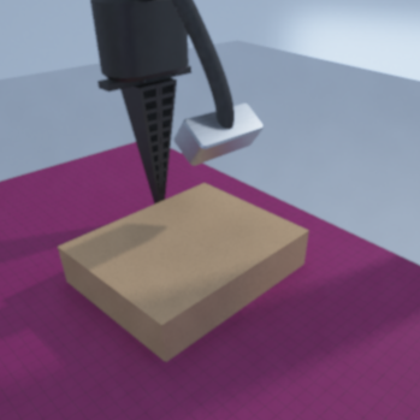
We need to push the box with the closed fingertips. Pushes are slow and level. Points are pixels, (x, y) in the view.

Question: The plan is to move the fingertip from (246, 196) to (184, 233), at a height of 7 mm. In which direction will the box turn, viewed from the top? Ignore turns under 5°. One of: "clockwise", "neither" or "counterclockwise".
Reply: counterclockwise
